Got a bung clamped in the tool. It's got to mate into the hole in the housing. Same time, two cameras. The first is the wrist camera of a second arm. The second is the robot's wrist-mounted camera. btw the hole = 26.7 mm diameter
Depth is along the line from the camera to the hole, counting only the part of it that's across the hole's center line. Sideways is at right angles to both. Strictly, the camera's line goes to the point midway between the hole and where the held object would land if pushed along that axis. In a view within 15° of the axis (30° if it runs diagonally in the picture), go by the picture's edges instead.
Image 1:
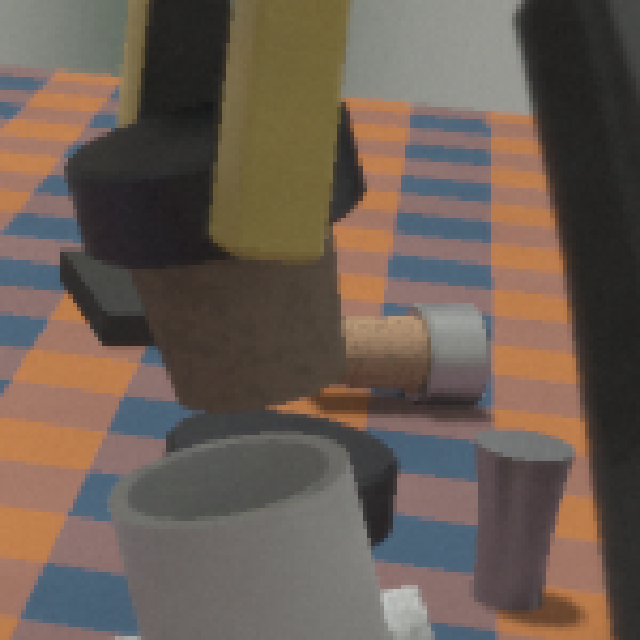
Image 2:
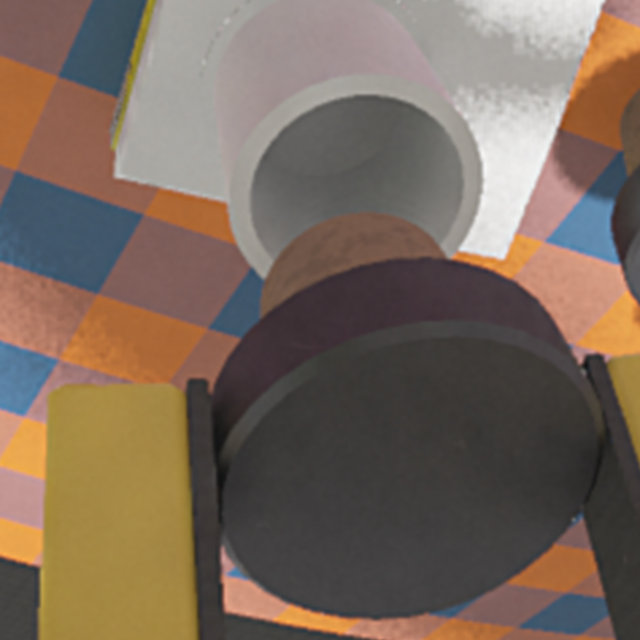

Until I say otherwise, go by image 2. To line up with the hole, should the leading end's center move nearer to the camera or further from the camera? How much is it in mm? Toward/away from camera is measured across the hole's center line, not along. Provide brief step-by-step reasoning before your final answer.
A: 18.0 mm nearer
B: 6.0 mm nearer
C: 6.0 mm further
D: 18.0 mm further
Image 2: leading end at (356, 297), hole at (358, 196)
Image 1: leading end at (261, 381), hole at (226, 478)
Let g be the gap along the axis, d the offset away from image 2's camera, and s the offset to the right in image 2
s ≈ -3.9 mm
In image 2 it looks 10.9 mm out along the axis: 0.48 g + 0.88 d + 0.03 s = 10.9
In image 1 it looks 11.3 mm out along the axis: 0.94 g + 0.18 d + 0.28 s = 11.3
Solving: g = 12.0 mm, d = 6.0 mm
Final answer: B
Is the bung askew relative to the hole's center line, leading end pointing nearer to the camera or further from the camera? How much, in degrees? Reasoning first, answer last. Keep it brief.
If it were straight, the bung would be seen about 34° from end-on
It's seen about 34° from end-on
Its tail end leans 34 - 34 = 0°
Final answer: 0°
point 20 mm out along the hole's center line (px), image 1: (192, 335)
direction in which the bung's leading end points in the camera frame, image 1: [0.26, 0.95, 0.16]
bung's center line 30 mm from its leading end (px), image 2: (406, 463)
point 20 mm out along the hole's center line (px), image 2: (389, 280)
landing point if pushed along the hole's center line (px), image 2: (341, 246)
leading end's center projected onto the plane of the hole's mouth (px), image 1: (281, 467)
